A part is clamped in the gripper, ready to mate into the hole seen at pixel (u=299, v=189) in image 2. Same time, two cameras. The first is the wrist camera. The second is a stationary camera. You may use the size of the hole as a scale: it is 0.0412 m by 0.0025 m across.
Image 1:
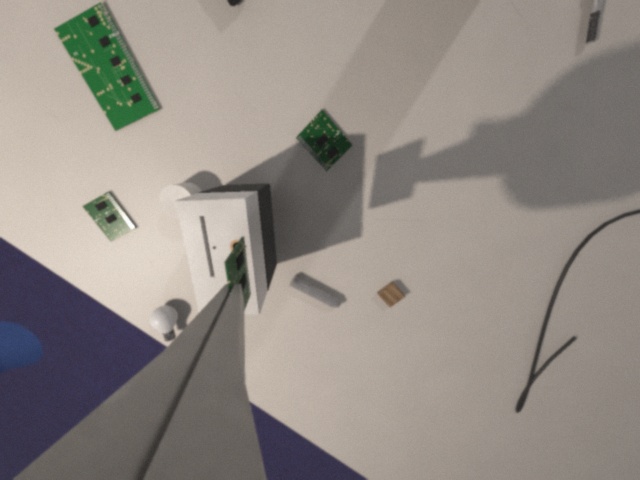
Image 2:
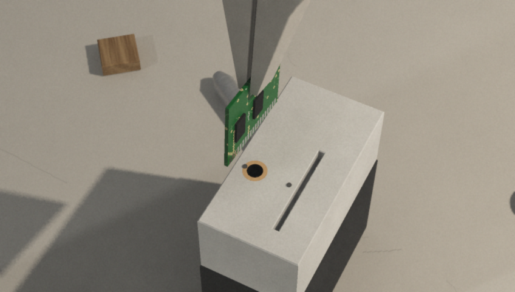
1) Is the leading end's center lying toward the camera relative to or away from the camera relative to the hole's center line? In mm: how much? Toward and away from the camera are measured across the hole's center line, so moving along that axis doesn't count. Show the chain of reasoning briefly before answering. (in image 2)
Image 2: leading end at (251, 132), hole at (299, 189)
Image 1: leading end at (246, 266), hole at (207, 247)
Let g be the gap along the axis, d the offset away from image 2's camera, and s the offset to the right in image 2
s ≈ -19.4 mm
In image 2 it looks 21.1 mm out along the axis: 0.56 g + 0.83 d + 0.04 s = 21.1
In image 1 it looks 23.8 mm across the axis (down is positive): 0.98 d - 0.2 s = 23.8
Solving: g = 8.9 mm, d = 20.3 mm
So: away, 20.3 mm
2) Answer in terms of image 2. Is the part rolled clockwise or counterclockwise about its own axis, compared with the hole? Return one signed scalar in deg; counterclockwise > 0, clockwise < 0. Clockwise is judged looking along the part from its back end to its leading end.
-2
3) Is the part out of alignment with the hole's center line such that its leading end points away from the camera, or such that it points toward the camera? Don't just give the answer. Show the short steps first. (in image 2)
If it were straight, the part would be seen about 37° from end-on
It's seen about 42° from end-on
Its back end leans 42 - 37 = 5° away from the camera, so its leading end points toward the camera
So: toward
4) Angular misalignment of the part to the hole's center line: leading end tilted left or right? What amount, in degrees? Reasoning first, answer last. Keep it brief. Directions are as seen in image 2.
Leading end at (251, 132)
20 mm back along its center line: (253, 97)
If it were straight, that would be at (251, 100)
The difference has a component of 1.9 px right
At about 2.63 px/mm, that's 1.9 / 2.63 = 0.7 mm
Its back end leans asin(0.7 / 20) = 2° that way, so its leading end points left
So: left, 2°
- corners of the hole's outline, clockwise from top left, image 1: (199, 216), (203, 216), (214, 276), (210, 276)
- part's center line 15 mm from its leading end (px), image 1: (240, 279)
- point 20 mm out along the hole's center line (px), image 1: (193, 259)
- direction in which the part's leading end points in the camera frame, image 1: [0.00, -0.40, 0.91]
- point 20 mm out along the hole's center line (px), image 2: (301, 159)
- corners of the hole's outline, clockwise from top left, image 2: (318, 150), (324, 152), (278, 230), (272, 228)
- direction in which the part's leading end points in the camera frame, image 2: [-0.04, 0.65, 0.76]
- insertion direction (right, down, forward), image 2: [0.00, 0.60, 0.80]
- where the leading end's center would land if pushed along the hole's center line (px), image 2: (251, 146)
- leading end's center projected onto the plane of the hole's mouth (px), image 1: (250, 261)
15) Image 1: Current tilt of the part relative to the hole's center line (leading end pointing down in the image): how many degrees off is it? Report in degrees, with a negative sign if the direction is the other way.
-5
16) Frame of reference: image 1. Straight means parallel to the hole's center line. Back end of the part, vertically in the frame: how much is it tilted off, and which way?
5°, down
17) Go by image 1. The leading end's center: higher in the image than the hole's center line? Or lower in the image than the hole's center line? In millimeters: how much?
lower, 9.2 mm
